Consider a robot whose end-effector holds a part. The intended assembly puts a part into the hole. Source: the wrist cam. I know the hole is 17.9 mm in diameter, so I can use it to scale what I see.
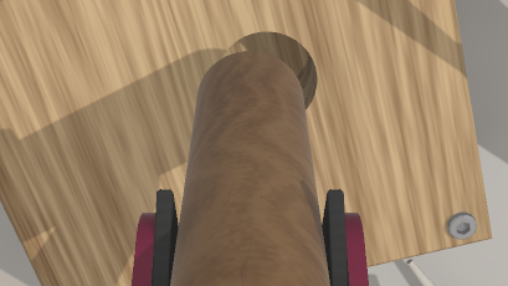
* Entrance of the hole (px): [266, 81]
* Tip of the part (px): [250, 102]
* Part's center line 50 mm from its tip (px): [250, 266]
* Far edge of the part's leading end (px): [251, 151]
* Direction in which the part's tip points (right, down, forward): [0.00, -0.51, 0.86]
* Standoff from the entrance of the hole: 11.2 mm
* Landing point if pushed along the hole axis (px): [250, 78]
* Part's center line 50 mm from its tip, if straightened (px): [250, 266]

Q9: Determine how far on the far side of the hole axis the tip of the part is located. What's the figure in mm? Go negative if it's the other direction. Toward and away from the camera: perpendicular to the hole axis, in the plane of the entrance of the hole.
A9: -0.6
